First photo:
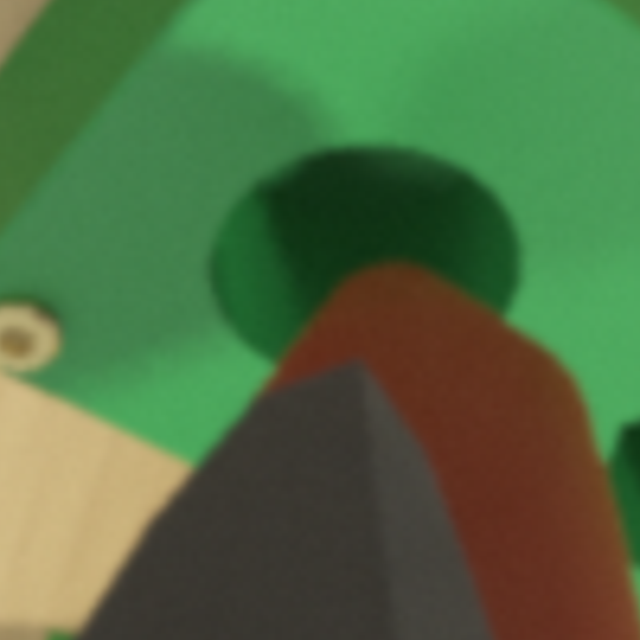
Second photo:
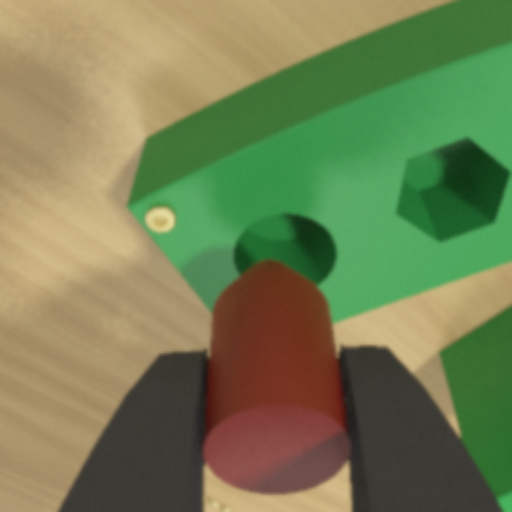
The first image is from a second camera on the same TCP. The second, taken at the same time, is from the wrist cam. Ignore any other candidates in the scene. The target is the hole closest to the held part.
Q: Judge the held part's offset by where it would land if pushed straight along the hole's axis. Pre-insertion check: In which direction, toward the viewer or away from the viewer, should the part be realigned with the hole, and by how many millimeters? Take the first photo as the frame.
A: Away from the viewer, 4.8 mm
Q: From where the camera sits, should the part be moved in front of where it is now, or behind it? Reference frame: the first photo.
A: behind
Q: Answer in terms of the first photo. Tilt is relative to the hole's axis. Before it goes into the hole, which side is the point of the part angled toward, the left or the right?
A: It's angled toward the left.
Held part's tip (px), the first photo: (391, 316)
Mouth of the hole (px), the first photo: (366, 271)
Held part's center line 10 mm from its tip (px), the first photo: (407, 413)
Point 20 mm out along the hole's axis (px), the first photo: (377, 459)
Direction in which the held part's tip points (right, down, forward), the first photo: [-0.08, -0.77, 0.63]
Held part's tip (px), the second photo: (269, 276)
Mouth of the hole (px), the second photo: (285, 256)
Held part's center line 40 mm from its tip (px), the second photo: (276, 425)
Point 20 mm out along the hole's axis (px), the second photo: (289, 317)
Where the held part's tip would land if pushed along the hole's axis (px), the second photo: (267, 245)
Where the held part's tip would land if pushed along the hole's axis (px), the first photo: (383, 219)
